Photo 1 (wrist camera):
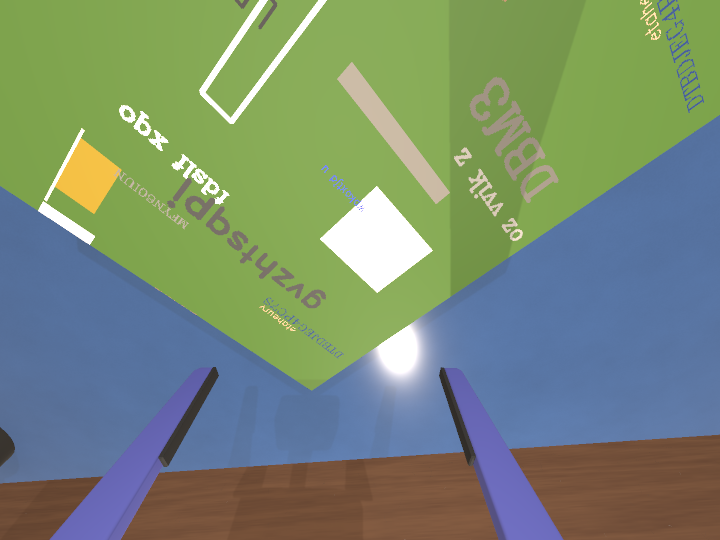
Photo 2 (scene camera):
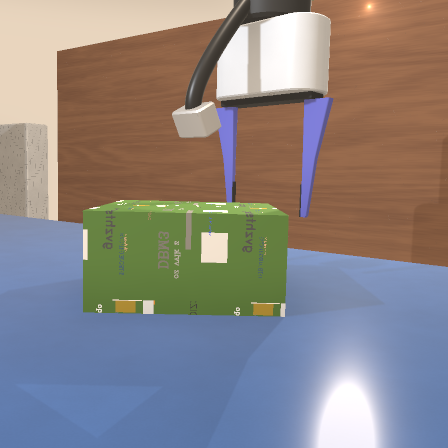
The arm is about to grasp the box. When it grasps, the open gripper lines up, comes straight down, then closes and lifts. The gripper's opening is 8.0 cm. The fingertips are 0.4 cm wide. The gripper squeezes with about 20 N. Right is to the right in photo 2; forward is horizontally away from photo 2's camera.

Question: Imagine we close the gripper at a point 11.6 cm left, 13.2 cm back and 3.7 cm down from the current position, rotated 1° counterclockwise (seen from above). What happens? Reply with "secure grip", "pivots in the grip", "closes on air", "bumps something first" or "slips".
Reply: slips
